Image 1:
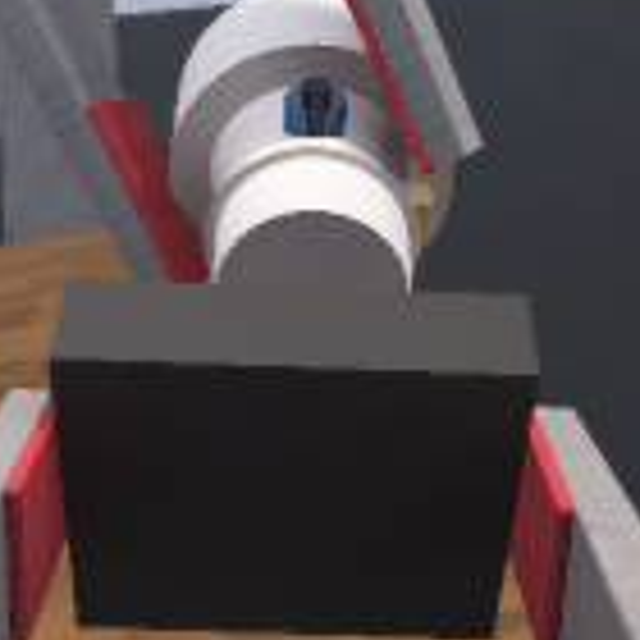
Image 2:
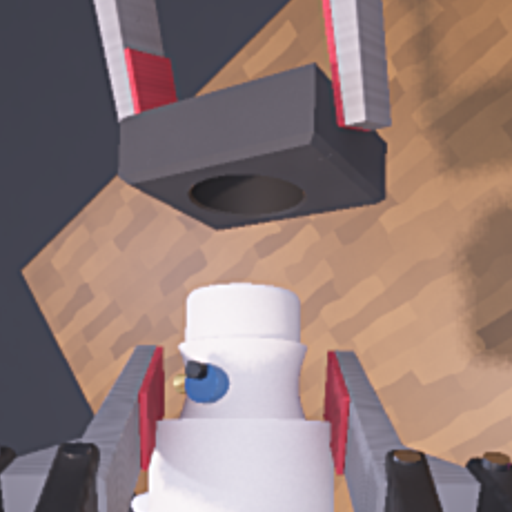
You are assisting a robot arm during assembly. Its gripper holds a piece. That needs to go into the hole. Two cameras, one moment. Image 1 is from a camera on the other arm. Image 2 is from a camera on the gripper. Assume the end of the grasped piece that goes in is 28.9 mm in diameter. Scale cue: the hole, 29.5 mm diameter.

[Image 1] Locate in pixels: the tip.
[311, 293]

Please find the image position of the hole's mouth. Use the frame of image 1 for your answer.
[317, 427]

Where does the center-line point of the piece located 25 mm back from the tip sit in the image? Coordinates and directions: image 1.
[311, 202]

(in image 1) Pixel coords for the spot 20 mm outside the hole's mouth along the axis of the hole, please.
[318, 336]

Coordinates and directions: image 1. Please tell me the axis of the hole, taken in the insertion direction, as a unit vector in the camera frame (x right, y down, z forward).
[-0.01, 0.68, -0.74]

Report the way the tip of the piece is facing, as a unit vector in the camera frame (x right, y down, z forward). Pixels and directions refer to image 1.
[0.01, 0.67, -0.74]

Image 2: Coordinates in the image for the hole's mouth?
[247, 197]

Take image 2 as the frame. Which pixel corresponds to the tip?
[244, 297]

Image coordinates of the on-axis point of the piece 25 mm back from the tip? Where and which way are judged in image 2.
[243, 395]

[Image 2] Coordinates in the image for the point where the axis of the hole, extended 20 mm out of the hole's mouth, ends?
[245, 272]

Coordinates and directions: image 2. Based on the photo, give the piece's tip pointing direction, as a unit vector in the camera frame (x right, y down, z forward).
[0.01, -0.99, 0.11]

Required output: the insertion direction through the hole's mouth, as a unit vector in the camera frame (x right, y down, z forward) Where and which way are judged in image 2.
[0.02, -0.99, 0.11]

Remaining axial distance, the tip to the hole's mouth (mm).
27.2 mm

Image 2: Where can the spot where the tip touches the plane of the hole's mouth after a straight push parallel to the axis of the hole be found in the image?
[246, 194]

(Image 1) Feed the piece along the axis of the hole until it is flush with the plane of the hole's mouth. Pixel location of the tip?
[309, 414]

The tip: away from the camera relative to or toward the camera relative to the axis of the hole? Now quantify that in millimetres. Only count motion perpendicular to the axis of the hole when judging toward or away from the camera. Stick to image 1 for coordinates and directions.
2.3 mm toward

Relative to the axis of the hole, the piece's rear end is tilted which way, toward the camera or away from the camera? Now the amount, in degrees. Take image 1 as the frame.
0°

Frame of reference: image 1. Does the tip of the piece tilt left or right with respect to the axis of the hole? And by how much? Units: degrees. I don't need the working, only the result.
1° right
